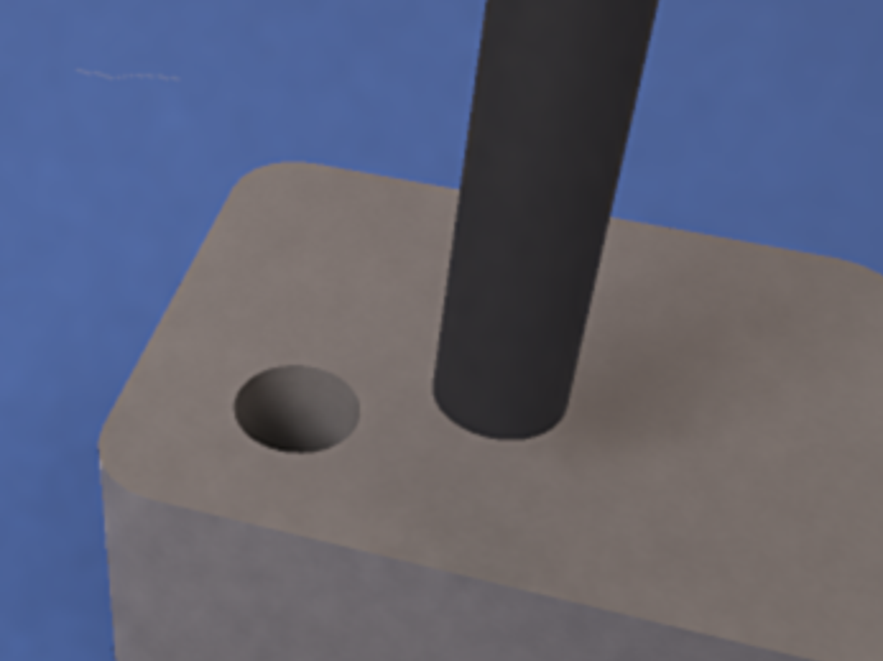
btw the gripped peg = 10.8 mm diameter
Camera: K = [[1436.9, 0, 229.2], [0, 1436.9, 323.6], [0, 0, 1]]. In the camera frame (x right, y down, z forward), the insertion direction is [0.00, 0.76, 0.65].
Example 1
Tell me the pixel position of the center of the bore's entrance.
x=297, y=407
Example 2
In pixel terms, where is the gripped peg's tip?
x=499, y=393
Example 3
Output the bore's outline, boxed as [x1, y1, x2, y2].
[234, 365, 360, 453]
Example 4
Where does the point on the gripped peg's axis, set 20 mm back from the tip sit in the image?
x=537, y=185
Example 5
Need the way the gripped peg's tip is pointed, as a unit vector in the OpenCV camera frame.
[-0.01, 0.76, 0.65]
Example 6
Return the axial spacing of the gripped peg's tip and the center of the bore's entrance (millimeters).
10.2
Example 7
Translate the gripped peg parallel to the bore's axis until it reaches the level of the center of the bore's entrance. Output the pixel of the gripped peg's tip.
x=484, y=480
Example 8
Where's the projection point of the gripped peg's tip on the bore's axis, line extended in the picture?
x=301, y=320
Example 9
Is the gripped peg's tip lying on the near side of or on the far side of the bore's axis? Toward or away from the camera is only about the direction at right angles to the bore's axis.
near side
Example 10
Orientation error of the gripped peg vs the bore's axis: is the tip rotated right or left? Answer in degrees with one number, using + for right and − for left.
0
